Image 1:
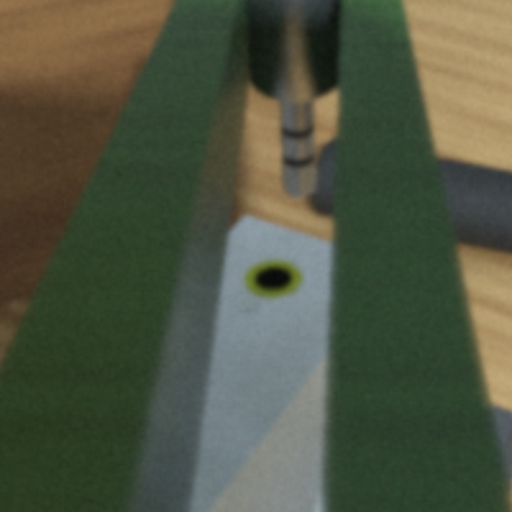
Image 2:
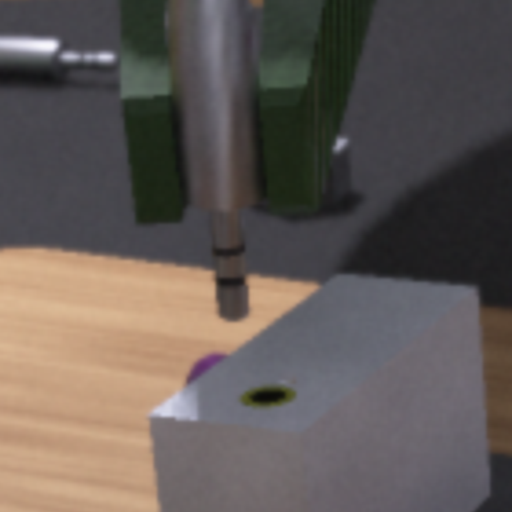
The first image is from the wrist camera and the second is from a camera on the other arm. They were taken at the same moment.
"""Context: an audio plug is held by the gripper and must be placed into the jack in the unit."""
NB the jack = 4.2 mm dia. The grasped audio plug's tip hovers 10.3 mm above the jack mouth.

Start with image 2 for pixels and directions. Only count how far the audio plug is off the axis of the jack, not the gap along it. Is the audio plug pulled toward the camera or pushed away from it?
pulled
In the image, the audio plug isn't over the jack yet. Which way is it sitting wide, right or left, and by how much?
Left, 3 mm
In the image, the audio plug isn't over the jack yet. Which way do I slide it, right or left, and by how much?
Right, 3 mm
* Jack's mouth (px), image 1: (273, 278)
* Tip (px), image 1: (299, 190)
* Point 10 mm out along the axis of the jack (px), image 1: (271, 202)
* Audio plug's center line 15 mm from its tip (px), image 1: (296, 68)
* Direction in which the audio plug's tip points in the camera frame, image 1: [-0.03, 0.89, 0.45]
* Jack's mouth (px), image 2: (268, 396)
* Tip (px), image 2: (234, 317)
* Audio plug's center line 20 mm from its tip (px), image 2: (219, 143)
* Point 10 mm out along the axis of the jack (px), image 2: (260, 313)
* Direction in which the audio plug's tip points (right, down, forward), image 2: [0.01, 0.93, 0.37]
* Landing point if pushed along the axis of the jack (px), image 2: (242, 404)
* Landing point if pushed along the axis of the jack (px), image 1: (299, 268)
